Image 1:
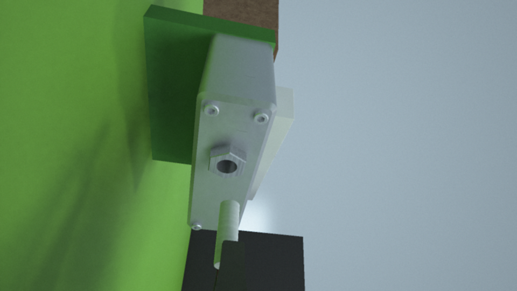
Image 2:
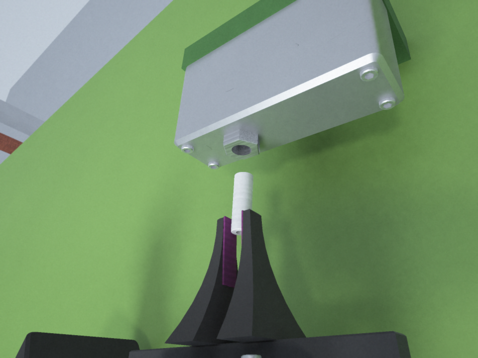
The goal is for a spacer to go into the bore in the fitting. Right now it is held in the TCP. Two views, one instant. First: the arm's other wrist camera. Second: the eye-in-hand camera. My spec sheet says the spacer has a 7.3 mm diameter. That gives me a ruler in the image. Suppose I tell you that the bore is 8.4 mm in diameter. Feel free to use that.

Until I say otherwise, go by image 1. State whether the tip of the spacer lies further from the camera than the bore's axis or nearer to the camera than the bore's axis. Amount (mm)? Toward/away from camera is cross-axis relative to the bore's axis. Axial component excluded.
4.5 mm further
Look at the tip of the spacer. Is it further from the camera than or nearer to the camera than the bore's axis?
Further
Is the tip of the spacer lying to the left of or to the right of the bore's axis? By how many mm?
2.4 mm right
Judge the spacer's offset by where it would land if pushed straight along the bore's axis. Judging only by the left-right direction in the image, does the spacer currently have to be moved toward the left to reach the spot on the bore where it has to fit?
Yes
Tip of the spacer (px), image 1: (229, 205)
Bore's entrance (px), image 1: (226, 166)
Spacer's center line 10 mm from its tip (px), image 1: (227, 229)
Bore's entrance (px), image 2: (241, 150)
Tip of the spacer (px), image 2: (243, 176)
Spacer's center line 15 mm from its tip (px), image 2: (242, 212)
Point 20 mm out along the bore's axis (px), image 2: (239, 193)
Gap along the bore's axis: 14.9 mm
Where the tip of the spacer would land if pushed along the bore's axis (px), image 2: (245, 144)
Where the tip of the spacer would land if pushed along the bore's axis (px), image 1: (232, 174)
